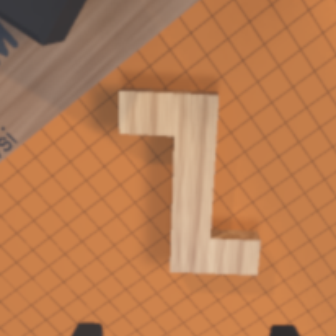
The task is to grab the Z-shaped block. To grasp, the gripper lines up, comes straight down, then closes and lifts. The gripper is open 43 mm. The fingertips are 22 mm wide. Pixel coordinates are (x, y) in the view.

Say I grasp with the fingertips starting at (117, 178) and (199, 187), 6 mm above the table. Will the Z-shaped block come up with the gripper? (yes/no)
no
